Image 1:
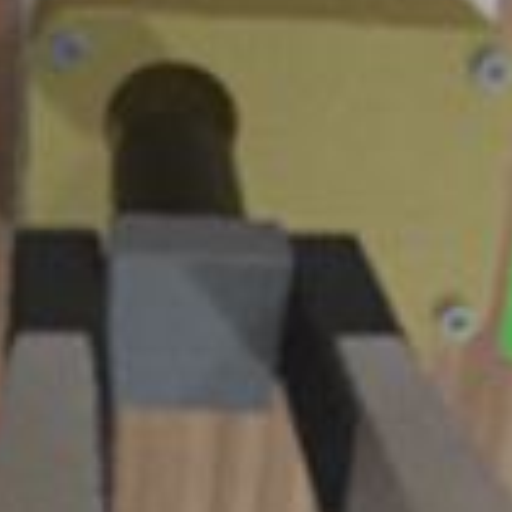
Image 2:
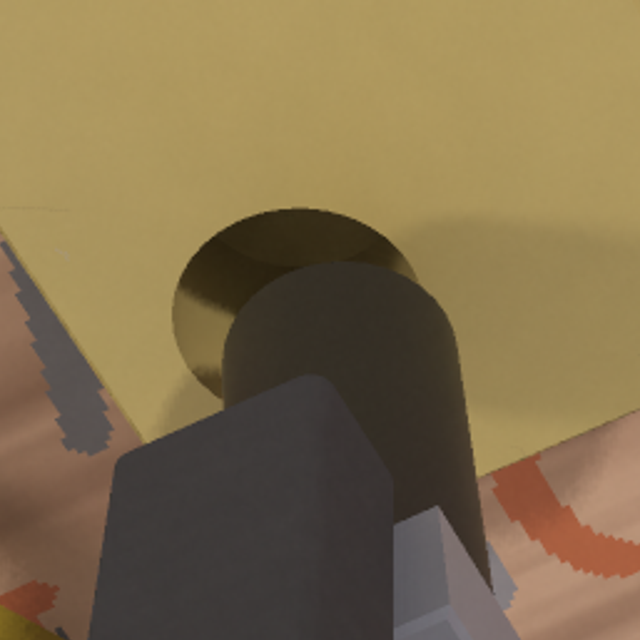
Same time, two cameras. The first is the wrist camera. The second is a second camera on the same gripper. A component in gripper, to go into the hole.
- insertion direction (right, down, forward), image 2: [-0.08, -0.51, 0.86]
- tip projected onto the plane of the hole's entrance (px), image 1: (169, 148)
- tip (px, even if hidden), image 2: (339, 348)
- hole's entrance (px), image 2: (299, 317)
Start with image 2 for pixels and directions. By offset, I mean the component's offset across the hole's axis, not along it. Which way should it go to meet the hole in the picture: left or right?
Left
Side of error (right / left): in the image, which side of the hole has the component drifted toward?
Right
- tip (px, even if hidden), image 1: (172, 165)
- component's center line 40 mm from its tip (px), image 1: (189, 301)
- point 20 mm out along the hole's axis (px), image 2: (298, 469)
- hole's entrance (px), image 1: (170, 125)
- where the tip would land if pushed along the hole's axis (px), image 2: (338, 300)
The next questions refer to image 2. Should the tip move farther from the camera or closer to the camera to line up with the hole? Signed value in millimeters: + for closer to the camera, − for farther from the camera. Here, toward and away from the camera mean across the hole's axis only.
-2
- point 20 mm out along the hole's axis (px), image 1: (180, 177)
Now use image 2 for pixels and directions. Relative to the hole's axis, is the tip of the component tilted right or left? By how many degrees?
left, 2 degrees
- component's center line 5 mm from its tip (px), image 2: (342, 385)
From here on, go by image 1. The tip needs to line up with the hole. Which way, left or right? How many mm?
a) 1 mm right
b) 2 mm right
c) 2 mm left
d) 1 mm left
a
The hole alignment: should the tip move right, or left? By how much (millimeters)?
right, 1 mm
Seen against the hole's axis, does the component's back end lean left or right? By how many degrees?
left, 1 degree
